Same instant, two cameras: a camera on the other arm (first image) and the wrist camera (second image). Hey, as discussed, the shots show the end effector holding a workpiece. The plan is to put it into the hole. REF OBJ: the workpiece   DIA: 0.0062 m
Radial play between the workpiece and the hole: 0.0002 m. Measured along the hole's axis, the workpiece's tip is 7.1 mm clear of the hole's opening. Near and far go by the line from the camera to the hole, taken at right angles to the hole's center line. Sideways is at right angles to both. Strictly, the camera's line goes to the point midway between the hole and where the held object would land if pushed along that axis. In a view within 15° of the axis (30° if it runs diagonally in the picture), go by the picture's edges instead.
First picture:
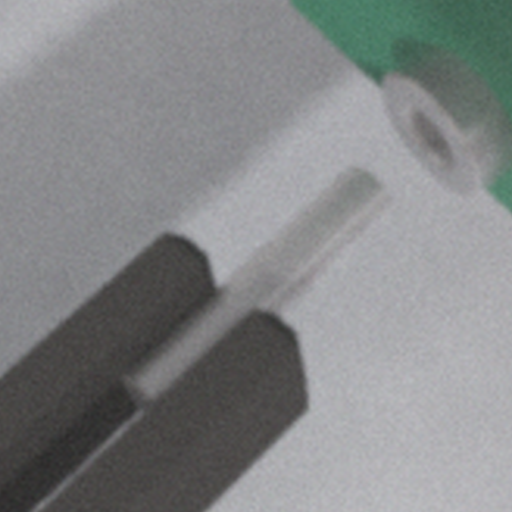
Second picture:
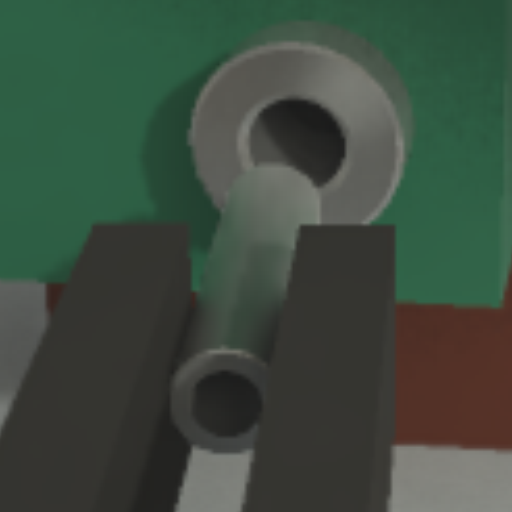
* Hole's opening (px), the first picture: (427, 138)
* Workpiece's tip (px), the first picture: (371, 189)
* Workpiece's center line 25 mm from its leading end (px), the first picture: (174, 375)
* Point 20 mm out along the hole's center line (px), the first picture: (262, 265)
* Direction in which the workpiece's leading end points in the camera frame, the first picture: [0.66, -0.58, 0.48]
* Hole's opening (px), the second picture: (295, 147)
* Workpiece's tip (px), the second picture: (273, 208)
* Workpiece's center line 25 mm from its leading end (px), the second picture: (232, 376)
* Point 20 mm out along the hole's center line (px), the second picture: (232, 262)
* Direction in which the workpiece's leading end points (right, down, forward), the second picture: [0.00, -0.32, 0.95]
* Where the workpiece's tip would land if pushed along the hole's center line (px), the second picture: (293, 170)
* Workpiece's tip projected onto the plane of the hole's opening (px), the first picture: (427, 146)
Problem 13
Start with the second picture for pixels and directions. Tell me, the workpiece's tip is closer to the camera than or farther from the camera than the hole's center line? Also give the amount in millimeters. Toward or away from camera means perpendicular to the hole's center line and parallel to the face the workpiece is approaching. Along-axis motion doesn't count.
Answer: Farther, 2 mm
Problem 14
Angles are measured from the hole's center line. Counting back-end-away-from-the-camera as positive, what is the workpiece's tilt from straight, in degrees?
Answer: -3 degrees
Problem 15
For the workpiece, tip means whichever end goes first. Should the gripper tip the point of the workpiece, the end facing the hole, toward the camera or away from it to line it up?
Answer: Toward the camera
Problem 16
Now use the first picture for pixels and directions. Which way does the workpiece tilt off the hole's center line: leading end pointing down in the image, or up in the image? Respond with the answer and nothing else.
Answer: Up
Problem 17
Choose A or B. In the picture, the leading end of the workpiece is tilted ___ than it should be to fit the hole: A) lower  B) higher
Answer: B
